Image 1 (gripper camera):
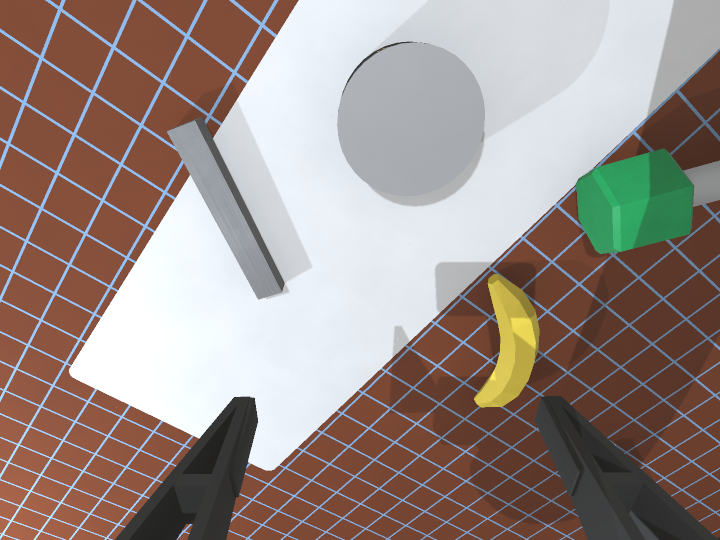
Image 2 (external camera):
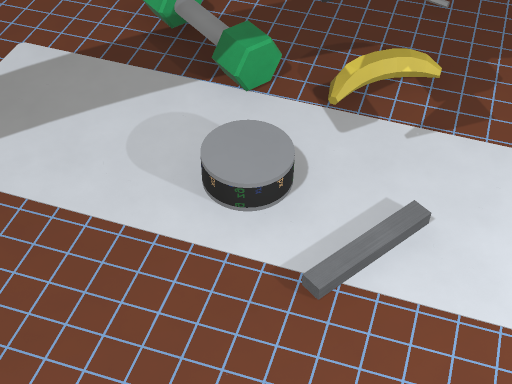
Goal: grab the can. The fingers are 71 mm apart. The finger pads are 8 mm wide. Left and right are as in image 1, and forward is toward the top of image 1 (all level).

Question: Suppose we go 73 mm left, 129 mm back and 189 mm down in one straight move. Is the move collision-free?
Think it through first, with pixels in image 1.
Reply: Path of the gripper's tip: (397, 408) to (276, 345)
Height above the table: 215 mm to 26 mm
Nothing is in the way.
Answer: Yes.
